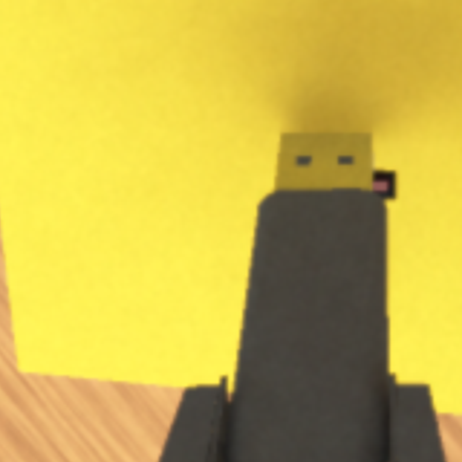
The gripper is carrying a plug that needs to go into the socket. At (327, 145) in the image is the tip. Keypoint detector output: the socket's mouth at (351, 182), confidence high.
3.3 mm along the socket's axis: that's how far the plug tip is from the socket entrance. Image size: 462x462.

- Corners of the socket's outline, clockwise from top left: (305, 163), (397, 170), (396, 201), (305, 193)
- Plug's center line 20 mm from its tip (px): (319, 259)
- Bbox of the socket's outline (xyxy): [305, 163, 397, 201]
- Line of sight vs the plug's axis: 39°
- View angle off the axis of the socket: 39°
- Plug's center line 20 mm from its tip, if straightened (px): (300, 253)
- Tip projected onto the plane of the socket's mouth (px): (330, 130)
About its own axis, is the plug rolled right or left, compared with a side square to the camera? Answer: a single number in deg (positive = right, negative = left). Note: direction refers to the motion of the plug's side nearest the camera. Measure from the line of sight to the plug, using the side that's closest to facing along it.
-5
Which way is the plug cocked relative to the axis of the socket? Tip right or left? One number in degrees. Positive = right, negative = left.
-7
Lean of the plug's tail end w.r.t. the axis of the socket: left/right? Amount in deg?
7° right
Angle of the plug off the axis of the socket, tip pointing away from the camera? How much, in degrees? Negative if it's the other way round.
-1
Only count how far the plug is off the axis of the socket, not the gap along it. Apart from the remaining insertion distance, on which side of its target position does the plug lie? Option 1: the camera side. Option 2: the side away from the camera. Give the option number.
1
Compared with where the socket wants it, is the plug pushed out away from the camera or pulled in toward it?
Pulled in
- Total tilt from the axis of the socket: 7°
